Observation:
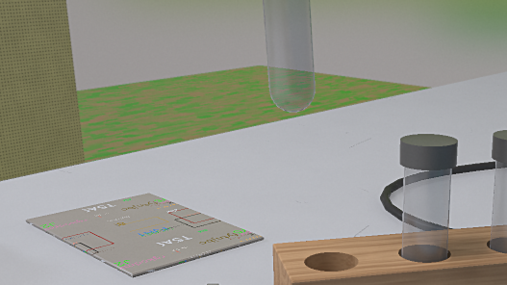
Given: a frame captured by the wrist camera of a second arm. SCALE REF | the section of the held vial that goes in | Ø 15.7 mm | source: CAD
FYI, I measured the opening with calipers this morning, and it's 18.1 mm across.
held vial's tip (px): [293, 111]
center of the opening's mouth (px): [331, 261]
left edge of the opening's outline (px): [304, 261]
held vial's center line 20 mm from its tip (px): [289, 52]
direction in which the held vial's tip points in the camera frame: [0.03, 0.94, 0.35]
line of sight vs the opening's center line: 69°
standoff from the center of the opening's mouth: 44 mm
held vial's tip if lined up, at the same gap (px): [330, 129]
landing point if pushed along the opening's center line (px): [296, 232]
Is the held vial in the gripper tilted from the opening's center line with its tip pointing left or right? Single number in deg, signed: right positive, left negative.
3
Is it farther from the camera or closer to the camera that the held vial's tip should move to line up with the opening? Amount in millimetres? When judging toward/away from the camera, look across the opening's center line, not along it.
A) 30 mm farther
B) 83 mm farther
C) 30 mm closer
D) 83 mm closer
C
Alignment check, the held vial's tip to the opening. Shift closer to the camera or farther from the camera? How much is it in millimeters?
30 mm closer
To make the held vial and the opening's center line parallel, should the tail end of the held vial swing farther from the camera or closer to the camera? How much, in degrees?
1° closer
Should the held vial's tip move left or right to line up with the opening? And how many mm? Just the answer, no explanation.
12 mm right
